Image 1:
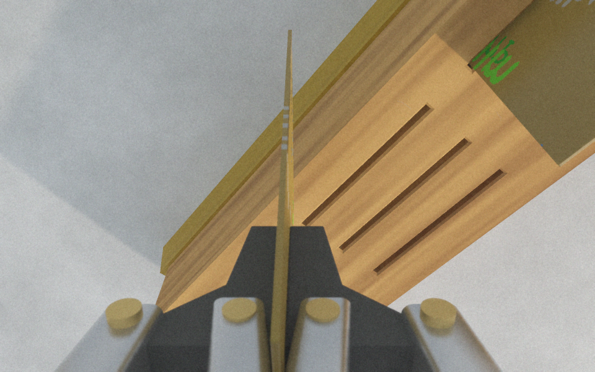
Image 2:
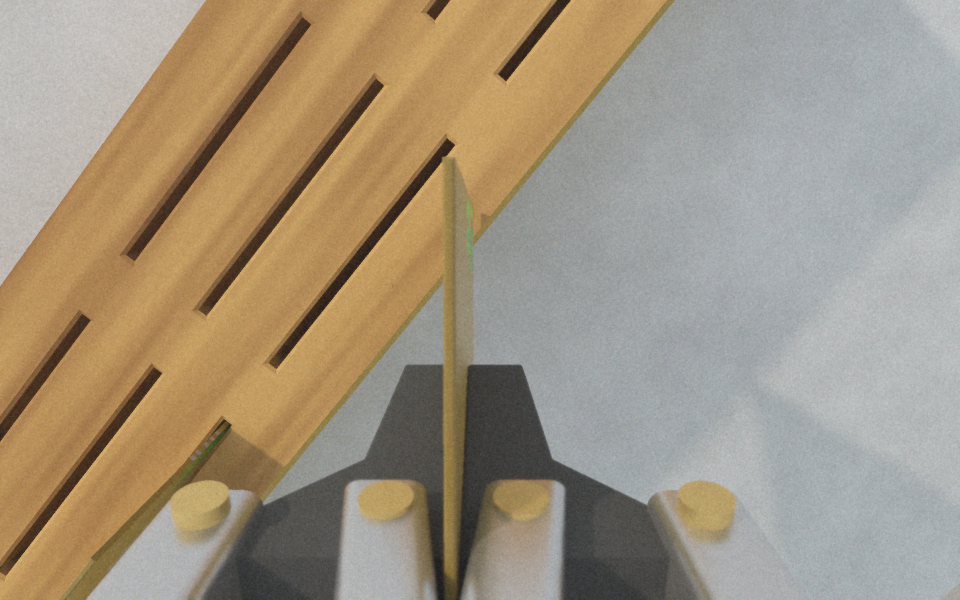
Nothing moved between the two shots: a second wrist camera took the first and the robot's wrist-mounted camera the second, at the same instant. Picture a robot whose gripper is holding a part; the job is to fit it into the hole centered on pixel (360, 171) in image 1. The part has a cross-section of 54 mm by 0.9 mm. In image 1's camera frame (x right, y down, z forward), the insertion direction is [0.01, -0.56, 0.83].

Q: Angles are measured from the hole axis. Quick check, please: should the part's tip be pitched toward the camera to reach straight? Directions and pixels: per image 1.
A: No
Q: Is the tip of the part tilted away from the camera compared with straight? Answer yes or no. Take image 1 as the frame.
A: no
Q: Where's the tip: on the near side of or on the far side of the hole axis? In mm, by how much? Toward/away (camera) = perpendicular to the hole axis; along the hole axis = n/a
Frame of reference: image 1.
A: 19 mm to the near side
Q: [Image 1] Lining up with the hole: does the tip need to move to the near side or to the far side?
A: Far side
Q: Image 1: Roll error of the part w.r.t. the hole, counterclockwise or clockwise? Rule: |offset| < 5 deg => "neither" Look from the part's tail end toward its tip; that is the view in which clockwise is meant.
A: Counterclockwise
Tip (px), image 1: (291, 125)
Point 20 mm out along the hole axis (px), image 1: (368, 210)
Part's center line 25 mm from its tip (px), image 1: (289, 180)
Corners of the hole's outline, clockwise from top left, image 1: (302, 223), (425, 106), (430, 110), (306, 226)
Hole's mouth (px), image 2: (359, 257)
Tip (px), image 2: (471, 351)
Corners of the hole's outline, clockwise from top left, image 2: (445, 139), (454, 146), (276, 368), (268, 362)
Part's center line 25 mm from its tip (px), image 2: (468, 376)
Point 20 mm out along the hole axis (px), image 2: (340, 271)
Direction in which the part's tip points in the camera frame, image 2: [0.00, -0.09, 1.00]
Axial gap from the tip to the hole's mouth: 4 mm
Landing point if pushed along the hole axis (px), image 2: (471, 346)
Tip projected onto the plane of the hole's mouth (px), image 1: (291, 119)
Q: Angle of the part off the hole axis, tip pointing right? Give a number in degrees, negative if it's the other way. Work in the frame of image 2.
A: +1
